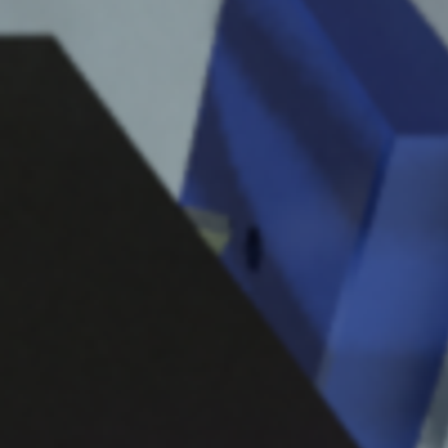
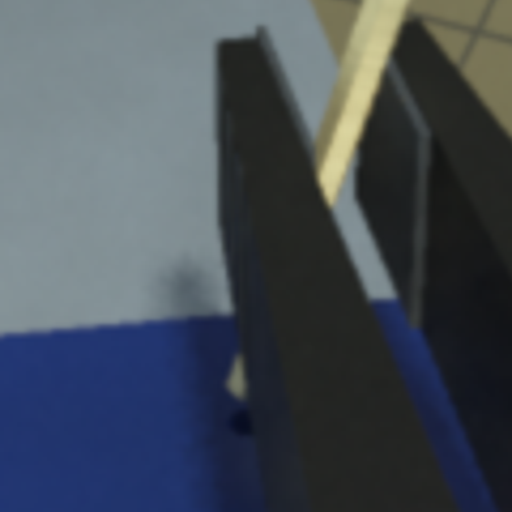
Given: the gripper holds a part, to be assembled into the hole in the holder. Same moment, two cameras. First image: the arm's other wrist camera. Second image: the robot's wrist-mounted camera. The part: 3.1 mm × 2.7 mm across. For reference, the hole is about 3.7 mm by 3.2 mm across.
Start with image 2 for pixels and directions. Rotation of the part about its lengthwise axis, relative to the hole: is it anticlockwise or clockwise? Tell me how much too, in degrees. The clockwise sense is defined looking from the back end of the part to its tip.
Can't tell exactly from this view: somewhere between 19° clockwise and 13° anticlockwise. I'd look again from closer, or from another side.
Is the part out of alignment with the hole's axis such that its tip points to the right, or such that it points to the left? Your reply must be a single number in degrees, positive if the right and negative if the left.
-17
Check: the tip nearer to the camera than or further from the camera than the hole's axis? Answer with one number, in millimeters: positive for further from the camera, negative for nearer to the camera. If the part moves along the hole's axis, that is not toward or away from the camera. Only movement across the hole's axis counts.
+1.6
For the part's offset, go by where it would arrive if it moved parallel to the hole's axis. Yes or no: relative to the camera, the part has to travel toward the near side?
Yes
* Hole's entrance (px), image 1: [253, 249]
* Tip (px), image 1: [221, 235]
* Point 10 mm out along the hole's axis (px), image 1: [108, 251]
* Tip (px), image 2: [245, 391]
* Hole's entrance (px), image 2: [248, 422]
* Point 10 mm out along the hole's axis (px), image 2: [247, 314]
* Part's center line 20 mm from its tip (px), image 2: [325, 169]
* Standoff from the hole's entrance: 1.8 mm
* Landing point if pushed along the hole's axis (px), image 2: [245, 409]
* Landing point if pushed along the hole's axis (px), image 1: [246, 235]
